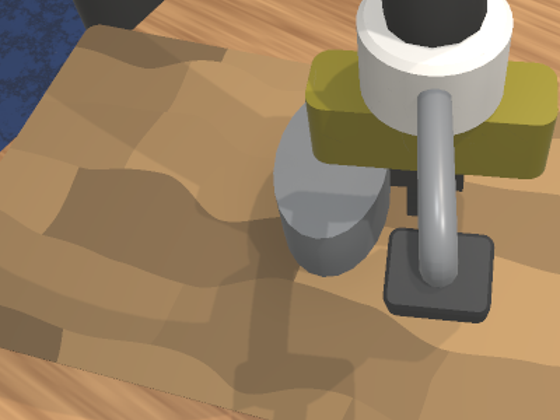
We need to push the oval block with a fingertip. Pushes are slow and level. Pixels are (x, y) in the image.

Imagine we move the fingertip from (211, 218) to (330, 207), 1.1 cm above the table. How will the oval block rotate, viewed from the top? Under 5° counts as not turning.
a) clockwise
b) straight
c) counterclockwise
c
